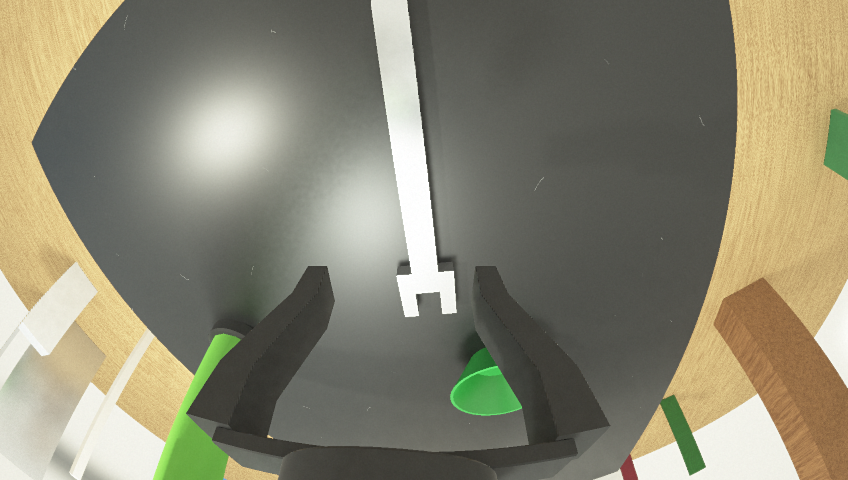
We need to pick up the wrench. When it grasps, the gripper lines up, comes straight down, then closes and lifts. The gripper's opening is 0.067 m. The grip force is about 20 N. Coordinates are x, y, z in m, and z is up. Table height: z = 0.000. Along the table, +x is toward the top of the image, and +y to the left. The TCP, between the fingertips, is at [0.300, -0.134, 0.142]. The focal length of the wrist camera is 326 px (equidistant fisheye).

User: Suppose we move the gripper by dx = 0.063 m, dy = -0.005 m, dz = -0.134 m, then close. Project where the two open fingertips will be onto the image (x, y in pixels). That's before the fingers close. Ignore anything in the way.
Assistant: [371, 101] and [460, 101]

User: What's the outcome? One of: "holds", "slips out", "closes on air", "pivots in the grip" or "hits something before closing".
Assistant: pivots in the grip

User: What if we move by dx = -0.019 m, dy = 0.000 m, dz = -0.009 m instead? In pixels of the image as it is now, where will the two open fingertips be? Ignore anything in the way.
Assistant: [340, 300] and [467, 301]

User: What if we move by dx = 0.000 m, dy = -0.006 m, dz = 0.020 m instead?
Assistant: [334, 314] and [491, 314]

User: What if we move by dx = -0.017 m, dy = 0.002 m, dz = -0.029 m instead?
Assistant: [344, 274] and [461, 274]

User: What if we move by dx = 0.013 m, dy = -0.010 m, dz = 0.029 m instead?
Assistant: [334, 308] and [510, 307]

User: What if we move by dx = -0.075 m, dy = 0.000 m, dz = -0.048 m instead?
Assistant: [363, 319] and [455, 319]

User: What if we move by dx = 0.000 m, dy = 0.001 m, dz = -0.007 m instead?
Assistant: [332, 274] and [469, 274]

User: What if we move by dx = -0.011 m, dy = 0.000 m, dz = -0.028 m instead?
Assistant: [345, 267] and [464, 267]
